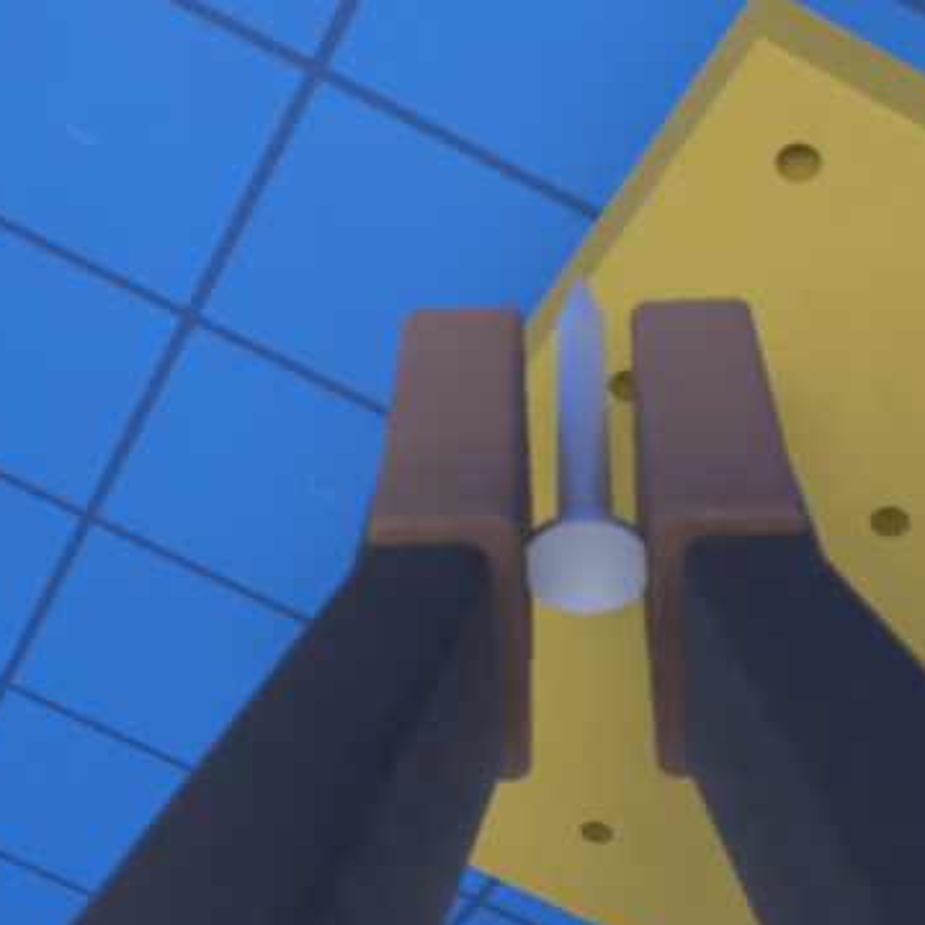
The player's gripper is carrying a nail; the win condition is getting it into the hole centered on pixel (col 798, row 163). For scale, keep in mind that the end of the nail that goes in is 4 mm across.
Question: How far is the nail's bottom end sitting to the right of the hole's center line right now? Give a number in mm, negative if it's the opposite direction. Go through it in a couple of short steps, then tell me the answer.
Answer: Tip at (579, 278), hole at (798, 163)
Gap along the axis ≈ 21.7 mm
Pushed straight in, it lands at (603, 154)
Its miss has a component of 195.3 px left
Scale that way ≈ 10.3 px/mm
Offset = 195.3 / 10.3 = 19.0 mm
Final answer: -19.0

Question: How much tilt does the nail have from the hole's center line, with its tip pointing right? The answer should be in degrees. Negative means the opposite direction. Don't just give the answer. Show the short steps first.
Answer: Tip at (579, 278)
30 mm back along its center line: (585, 529)
If it were straight, that would be at (533, 517)
The difference has a component of 52.0 px right
At about 14.13 px/mm, that's 52.0 / 14.13 = 3.7 mm
Its rear end leans asin(3.7 / 30) = 7° that way, so its tip points left
Final answer: -7

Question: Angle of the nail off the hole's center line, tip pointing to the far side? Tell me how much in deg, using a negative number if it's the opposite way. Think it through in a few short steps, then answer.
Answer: If it were straight, the nail would be seen about 35° from end-on
It's seen about 36° from end-on
Its rear end leans 36 - 35 = 1° to the far side, so its tip points to the near side
Final answer: -1

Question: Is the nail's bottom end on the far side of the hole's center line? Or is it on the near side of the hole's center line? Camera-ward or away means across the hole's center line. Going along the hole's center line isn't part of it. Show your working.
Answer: Tip at (579, 278), hole at (798, 163)
Gap along the axis ≈ 21.7 mm
Pushed straight in, it lands at (603, 154)
Its miss has a component of 7.9 px to the far side
Scale that way ≈ 8.85 px/mm
Offset = 7.9 / 8.85 = 0.9 mm
Final answer: far side
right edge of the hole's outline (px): (822, 165)
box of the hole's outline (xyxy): [775, 142, 822, 182]
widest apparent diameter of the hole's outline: 47 px
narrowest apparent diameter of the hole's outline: 40 px
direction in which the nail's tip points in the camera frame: [0.03, -0.52, 0.85]
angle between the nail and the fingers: 9°
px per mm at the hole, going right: 10.5
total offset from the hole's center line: 19.0 mm
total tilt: 7°
